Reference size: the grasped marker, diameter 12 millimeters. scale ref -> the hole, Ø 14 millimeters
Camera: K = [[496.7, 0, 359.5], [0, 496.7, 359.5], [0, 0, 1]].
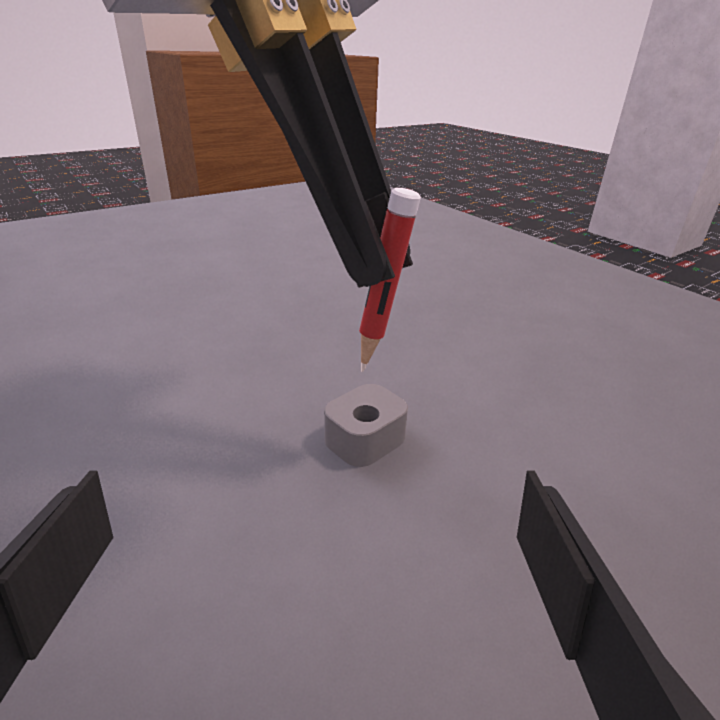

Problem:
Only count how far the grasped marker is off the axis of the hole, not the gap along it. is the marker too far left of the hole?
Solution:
yes

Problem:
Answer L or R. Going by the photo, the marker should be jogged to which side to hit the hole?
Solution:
R

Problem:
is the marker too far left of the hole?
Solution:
yes

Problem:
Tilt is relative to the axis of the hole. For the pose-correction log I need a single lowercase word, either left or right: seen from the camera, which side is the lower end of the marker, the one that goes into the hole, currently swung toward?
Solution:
left
